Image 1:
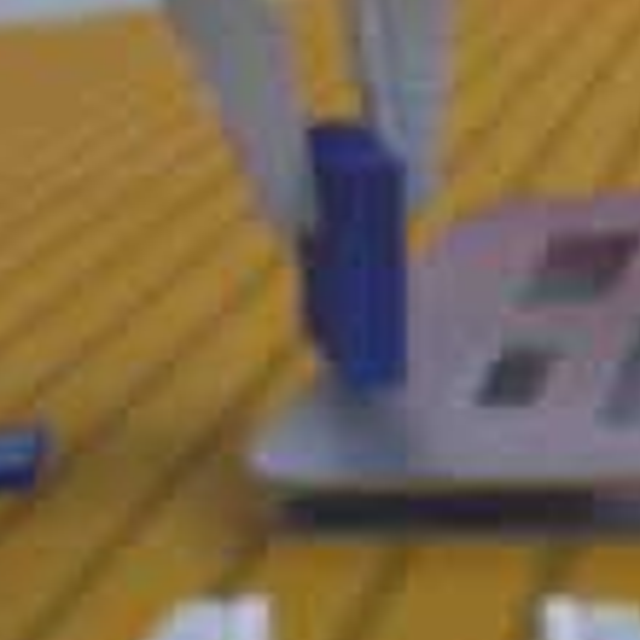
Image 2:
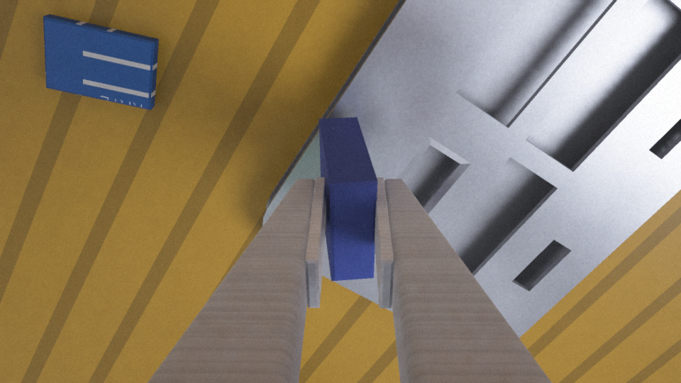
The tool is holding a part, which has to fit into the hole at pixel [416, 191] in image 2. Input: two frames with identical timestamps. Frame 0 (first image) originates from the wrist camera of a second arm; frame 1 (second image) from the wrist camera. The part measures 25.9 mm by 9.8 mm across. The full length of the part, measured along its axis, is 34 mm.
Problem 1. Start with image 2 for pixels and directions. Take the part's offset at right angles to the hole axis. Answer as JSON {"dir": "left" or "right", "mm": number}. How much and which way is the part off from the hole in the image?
{"dir": "left", "mm": 20.3}

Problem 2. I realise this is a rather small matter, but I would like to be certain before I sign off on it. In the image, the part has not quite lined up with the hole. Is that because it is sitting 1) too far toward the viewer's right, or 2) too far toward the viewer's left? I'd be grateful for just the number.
2

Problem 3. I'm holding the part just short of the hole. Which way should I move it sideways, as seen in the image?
Right.

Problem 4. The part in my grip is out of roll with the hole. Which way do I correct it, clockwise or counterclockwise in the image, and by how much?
Clockwise, by 33°.

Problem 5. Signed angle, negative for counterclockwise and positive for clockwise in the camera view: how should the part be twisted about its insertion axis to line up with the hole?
33°

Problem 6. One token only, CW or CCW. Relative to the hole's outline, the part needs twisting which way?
CW

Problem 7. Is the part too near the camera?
Yes

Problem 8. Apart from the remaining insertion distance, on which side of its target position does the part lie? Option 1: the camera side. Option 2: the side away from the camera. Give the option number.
1

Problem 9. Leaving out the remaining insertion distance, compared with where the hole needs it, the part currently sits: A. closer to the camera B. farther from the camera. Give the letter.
A

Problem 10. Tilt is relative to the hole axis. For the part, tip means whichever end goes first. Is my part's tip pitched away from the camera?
No.

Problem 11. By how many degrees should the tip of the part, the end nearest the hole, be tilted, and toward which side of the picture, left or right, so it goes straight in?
5° to the right

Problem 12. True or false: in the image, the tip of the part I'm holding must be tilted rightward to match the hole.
True

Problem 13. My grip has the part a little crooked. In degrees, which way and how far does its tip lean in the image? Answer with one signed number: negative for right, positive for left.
5°
